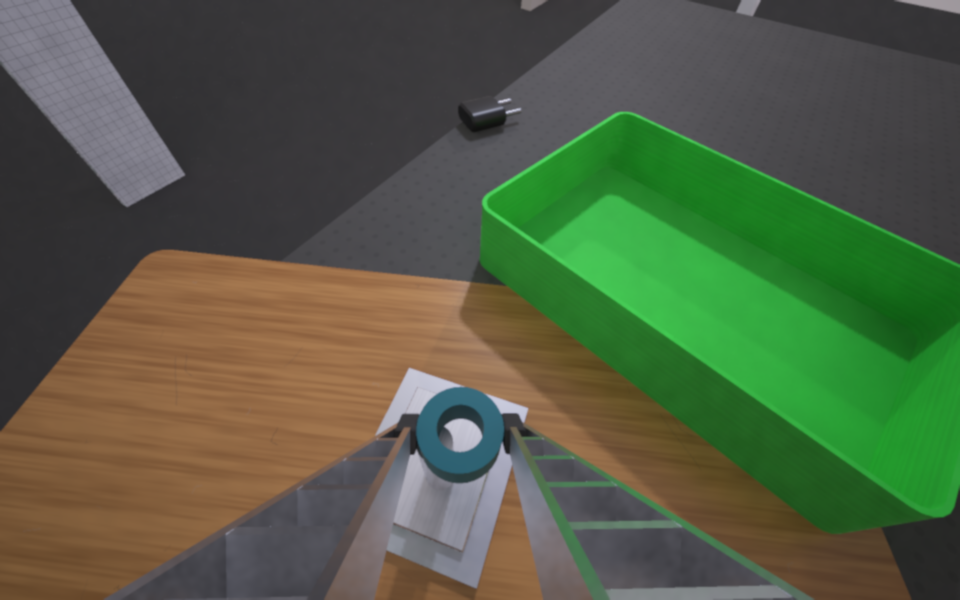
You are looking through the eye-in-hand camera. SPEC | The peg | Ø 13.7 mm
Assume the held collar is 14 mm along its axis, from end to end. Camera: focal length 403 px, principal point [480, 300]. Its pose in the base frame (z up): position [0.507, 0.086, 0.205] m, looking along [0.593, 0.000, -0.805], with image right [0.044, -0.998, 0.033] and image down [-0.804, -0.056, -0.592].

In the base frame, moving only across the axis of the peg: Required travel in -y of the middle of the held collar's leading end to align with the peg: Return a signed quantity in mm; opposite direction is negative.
-9.5
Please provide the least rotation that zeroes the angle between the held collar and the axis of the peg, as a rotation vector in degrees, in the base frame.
[0, 0, 0]
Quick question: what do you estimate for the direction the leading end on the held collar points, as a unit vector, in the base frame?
[0.00, 0.00, -1.00]
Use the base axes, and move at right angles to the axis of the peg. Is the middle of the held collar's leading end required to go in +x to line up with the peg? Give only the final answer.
no
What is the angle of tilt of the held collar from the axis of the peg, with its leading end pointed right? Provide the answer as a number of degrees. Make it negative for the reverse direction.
0
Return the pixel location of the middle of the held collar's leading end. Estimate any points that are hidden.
[460, 440]
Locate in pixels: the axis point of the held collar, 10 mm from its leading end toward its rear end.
[460, 431]
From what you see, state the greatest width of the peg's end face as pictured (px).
39 px
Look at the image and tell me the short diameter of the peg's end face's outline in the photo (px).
36 px
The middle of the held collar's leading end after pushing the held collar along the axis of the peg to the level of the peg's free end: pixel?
[460, 442]
